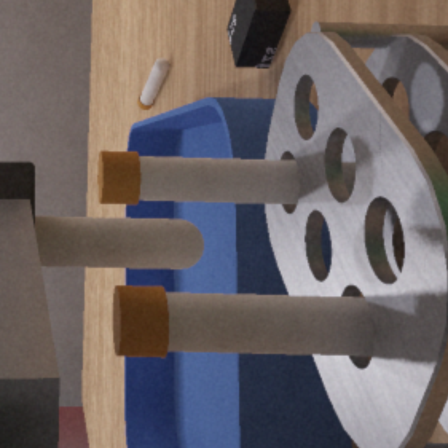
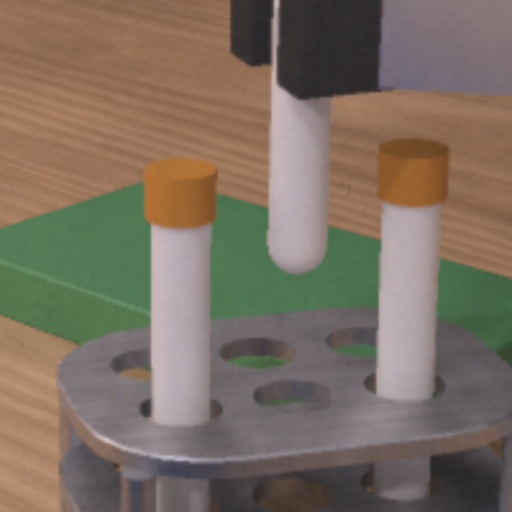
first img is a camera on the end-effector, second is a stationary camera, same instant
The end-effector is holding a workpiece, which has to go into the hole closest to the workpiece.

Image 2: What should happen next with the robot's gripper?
It's lined up and straight, so guide it straight in.
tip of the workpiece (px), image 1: (203, 244)
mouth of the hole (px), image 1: (317, 245)
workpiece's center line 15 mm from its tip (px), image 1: (120, 242)
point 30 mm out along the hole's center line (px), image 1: (152, 241)
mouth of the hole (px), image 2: (294, 396)
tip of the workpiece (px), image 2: (296, 271)
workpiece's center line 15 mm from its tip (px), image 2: (299, 175)
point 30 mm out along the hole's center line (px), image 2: (297, 210)
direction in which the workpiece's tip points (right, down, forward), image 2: [0.00, 0.95, 0.32]
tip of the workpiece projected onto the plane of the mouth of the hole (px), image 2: (294, 398)
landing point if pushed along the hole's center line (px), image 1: (316, 247)
